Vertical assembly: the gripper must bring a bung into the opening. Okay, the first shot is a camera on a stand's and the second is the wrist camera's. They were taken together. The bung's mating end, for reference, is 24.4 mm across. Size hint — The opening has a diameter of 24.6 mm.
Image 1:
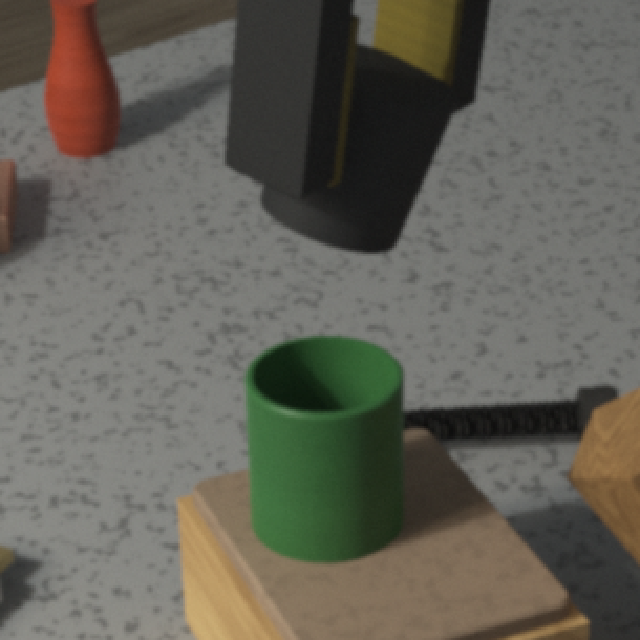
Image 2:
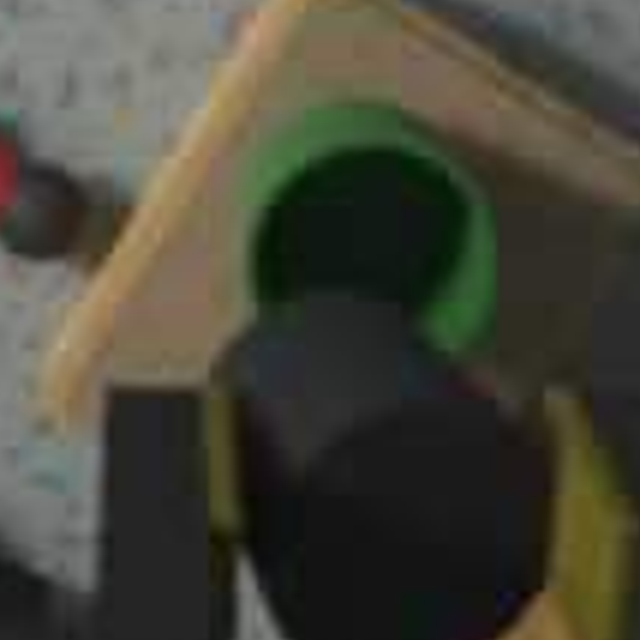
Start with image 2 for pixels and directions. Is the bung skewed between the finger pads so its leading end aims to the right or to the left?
Left
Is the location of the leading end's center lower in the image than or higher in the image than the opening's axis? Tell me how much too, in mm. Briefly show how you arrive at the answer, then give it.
Leading end at [319, 407], opening at [371, 264]
Gap along the axis ≈ 34.0 mm
Pushed straight in, it lands at [307, 323]
Its miss has a component of 59.6 px toward the bottom of the picture
Scale that way ≈ 9.41 px/mm
Offset = 59.6 / 9.41 = 6.3 mm
=> Lower, 6.3 mm
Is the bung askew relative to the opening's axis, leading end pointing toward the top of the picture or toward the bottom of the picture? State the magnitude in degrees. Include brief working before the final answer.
Leading end at [319, 407]
20 mm back along its center line: [393, 515]
If it were straight, that would be at [327, 471]
The difference has a component of 47.6 px toward the bottom of the picture
At about 11.77 px/mm, that's 47.6 / 11.77 = 4.0 mm
Its tail end leans asin(4.0 / 20) = 12° that way, so its leading end points toward the top of the picture
=> Up, 12 degrees
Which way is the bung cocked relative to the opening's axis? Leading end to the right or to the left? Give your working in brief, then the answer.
Leading end at [319, 407]
20 mm back along its center line: [393, 515]
If it were straight, that would be at [327, 471]
The difference has a component of 67.5 px to the right
At about 12.24 px/mm, that's 67.5 / 12.24 = 5.5 mm
Its tail end leans asin(5.5 / 20) = 16° that way, so its leading end points to the left
=> Left
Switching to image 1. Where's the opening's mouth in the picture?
[324, 374]
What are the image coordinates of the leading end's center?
[329, 219]
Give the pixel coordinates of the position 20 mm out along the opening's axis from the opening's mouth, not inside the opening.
[322, 270]
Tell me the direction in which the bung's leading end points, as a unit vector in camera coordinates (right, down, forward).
[-0.33, 0.84, 0.43]
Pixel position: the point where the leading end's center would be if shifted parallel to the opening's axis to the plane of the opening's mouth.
[332, 401]
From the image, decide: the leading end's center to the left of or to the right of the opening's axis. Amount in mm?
Right, 1.3 mm
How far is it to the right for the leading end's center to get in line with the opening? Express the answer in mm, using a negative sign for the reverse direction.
-1.3
